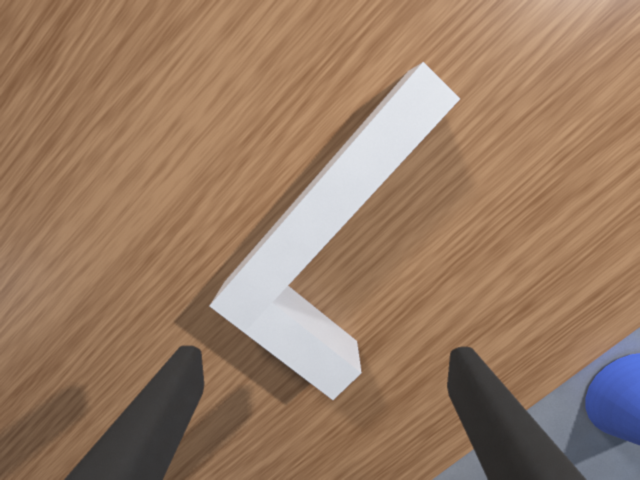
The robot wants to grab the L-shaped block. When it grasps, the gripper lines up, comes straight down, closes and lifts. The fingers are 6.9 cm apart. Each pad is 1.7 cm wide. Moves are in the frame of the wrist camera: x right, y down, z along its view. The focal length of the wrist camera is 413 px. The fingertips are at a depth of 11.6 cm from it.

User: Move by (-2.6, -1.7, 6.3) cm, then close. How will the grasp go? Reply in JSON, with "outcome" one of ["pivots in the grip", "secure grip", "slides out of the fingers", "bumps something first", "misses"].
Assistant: {"outcome": "secure grip"}
